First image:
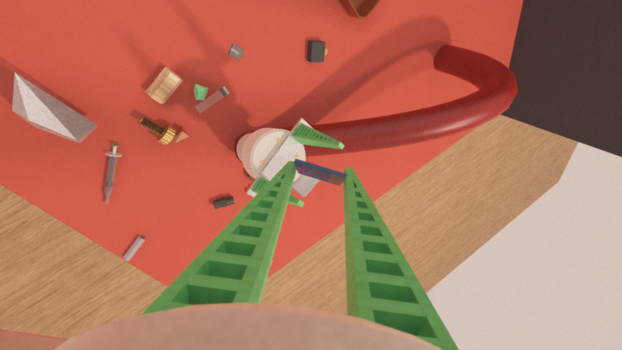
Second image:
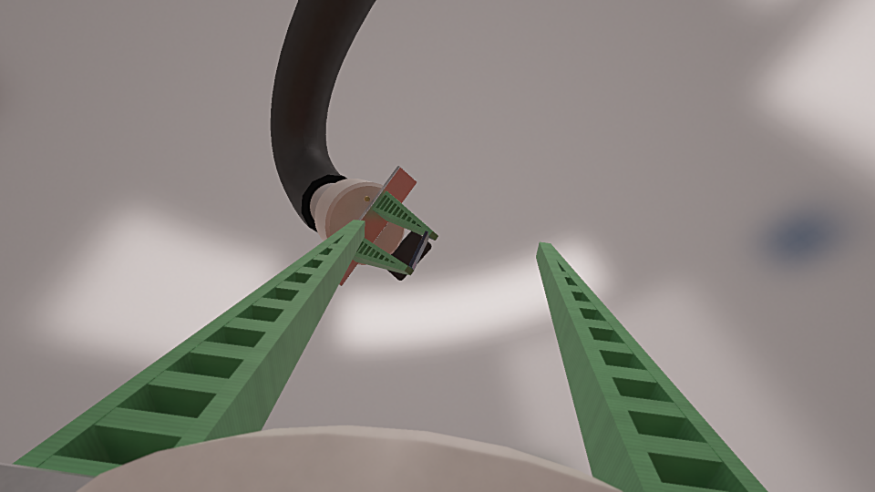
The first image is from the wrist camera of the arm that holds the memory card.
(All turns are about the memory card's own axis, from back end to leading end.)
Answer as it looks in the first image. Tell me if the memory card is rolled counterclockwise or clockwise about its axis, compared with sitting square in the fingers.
Clockwise
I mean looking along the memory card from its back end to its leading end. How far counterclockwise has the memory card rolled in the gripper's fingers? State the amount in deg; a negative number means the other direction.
-10
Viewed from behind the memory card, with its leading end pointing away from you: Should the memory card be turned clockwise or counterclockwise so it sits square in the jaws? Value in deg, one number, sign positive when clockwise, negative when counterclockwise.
-10
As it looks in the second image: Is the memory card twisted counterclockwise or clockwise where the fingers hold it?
Counterclockwise
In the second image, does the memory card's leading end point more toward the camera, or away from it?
Toward
